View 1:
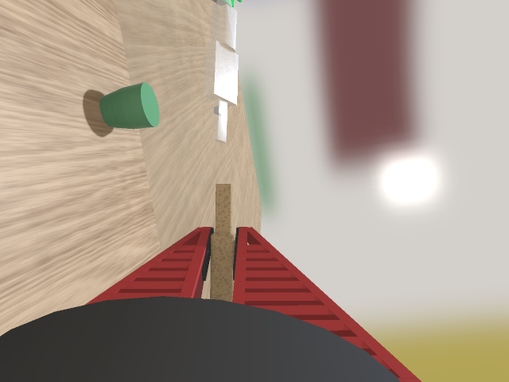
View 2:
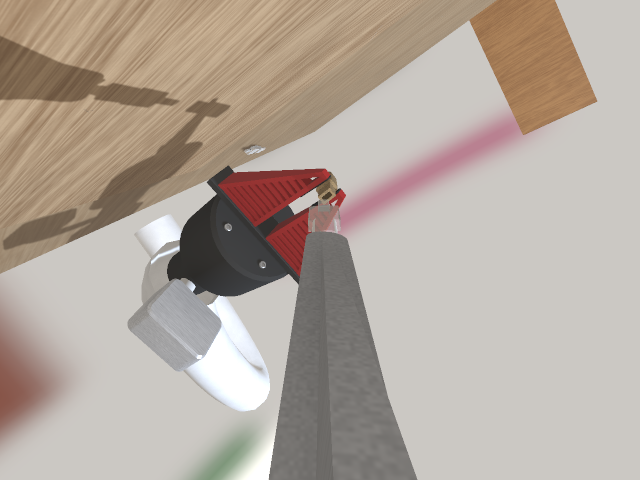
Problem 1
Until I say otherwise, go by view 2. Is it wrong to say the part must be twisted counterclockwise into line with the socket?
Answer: No

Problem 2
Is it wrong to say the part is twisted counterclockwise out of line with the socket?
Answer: Yes

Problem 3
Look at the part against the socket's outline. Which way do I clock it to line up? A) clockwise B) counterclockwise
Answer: B

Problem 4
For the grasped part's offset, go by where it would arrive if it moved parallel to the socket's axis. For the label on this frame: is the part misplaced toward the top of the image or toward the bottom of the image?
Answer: Top

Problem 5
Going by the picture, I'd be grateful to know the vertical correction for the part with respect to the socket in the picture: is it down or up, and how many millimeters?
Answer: Down, 1.0 mm

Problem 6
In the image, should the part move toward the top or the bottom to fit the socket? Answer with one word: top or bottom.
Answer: bottom

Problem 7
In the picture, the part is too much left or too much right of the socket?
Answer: Too much left

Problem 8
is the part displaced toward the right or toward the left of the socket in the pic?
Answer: toward the left

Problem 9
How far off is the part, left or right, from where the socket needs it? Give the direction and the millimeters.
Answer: 1.6 mm left
